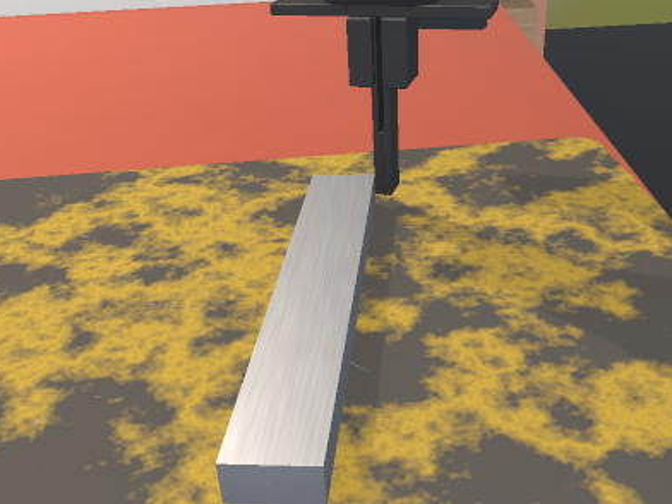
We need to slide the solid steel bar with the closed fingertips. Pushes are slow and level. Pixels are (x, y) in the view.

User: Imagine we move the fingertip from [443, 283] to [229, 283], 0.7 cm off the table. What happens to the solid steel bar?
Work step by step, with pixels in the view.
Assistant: In the view, it goes mostly left.
The center of mass is at [317, 296]. Projected to the push's height, it's at [318, 301].
The push's line passes above the center of mass.
Pushing left, above the center of mass, turns it counterclockwise.
Answer: It slides, and turns counterclockwise by about 30° (seen from above).
